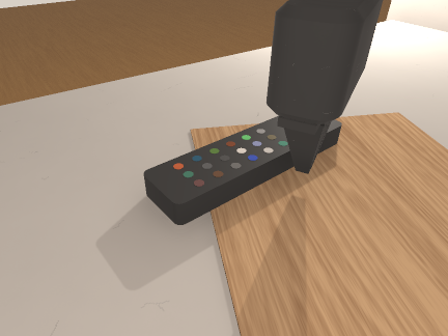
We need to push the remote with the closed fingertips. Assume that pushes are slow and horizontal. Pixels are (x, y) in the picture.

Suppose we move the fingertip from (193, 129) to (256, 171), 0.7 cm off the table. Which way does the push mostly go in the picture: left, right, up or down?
right

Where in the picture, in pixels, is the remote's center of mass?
(252, 155)

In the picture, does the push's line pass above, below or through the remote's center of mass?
Below it

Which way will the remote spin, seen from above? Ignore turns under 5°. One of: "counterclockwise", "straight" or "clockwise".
counterclockwise
